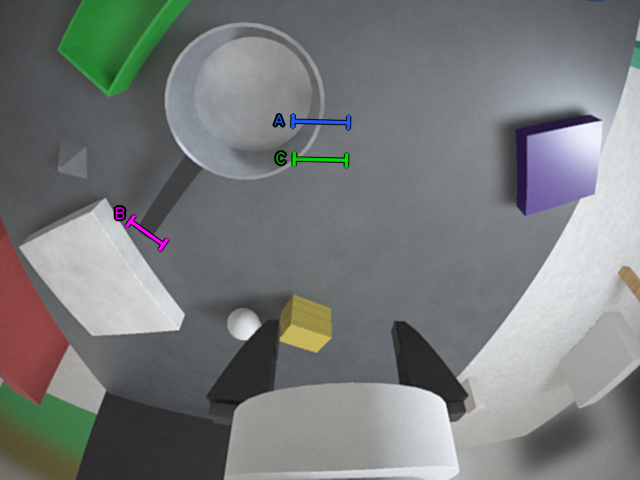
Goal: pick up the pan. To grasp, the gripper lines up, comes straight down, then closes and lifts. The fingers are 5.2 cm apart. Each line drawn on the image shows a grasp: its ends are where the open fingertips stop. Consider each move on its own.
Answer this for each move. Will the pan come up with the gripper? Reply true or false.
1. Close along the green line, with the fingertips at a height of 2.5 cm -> false
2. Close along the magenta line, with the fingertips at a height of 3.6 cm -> false
